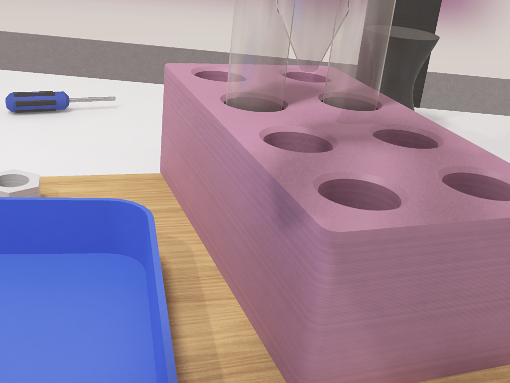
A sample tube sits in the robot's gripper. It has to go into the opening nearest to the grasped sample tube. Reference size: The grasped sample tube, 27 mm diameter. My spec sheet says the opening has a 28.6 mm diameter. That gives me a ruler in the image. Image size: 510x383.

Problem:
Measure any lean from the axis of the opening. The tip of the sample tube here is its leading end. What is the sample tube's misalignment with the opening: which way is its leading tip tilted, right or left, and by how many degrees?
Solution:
Right, 4 degrees

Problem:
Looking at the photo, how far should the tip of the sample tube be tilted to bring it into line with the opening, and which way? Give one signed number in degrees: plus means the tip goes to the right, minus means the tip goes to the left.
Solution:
-4°

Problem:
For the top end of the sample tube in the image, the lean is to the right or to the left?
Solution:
left

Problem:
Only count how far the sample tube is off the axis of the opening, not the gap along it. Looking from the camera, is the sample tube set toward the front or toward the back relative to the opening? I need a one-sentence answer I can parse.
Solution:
It is set toward the back.

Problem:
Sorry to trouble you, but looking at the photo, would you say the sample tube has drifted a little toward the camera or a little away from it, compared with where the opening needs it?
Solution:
away

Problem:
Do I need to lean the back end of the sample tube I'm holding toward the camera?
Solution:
No.
